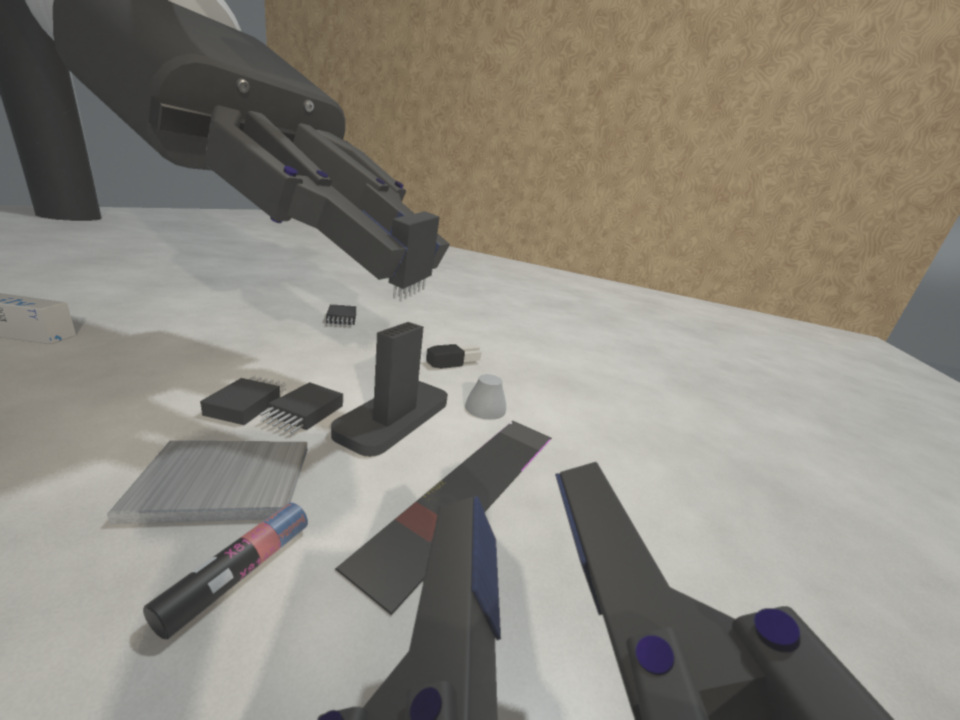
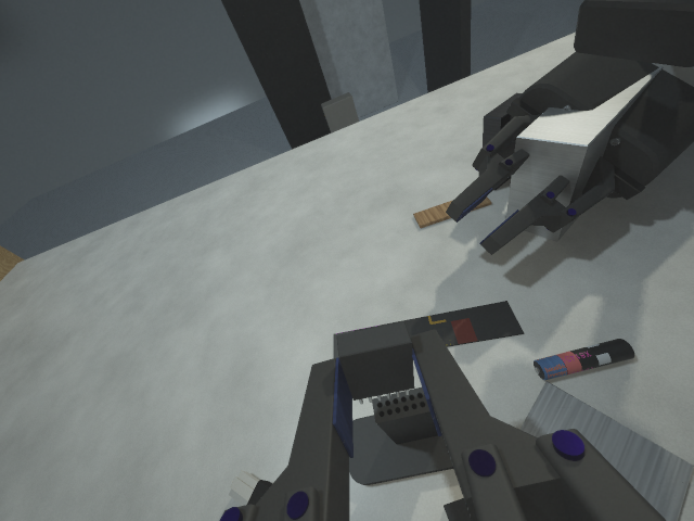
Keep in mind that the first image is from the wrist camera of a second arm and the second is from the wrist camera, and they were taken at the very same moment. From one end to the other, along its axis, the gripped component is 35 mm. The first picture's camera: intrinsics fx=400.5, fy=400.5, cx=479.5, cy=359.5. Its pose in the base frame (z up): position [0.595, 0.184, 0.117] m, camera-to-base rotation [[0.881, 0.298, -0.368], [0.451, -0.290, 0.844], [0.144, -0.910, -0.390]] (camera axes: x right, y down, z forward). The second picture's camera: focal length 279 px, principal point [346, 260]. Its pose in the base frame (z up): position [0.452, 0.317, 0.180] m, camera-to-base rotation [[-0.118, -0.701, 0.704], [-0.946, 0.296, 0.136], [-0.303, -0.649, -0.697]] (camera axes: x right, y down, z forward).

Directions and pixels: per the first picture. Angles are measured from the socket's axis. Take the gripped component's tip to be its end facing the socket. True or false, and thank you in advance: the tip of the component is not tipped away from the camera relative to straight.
False

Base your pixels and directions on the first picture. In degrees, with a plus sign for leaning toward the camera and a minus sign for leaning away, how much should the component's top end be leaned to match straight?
-11°

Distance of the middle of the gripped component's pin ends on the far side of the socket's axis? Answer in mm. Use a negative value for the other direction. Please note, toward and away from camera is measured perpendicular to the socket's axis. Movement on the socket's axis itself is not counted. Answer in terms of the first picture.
2.9

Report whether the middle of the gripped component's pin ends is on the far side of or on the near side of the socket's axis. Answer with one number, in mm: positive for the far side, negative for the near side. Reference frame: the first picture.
2.9

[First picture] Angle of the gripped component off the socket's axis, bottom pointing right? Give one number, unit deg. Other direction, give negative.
-1

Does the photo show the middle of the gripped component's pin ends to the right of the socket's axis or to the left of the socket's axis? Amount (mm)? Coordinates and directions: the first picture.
2.4 mm right

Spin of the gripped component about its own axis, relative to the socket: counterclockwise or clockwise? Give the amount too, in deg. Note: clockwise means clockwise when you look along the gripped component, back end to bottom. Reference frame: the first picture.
2 degrees counterclockwise
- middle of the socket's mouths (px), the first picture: [401, 329]
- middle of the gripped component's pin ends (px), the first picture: [409, 293]
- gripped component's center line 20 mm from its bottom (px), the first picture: [413, 251]
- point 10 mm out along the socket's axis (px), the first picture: [402, 308]
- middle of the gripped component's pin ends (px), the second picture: [383, 393]
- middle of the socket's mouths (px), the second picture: [400, 404]
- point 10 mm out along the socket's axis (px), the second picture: [396, 397]
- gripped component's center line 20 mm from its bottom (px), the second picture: [377, 364]
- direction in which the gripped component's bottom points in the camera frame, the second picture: [0.17, 0.77, 0.61]
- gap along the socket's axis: 16.6 mm
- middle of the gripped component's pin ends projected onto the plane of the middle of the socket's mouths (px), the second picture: [391, 406]
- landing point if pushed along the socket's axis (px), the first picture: [406, 327]

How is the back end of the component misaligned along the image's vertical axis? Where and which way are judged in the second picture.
Tilted up

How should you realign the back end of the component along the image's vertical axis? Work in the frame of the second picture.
Tilt it down
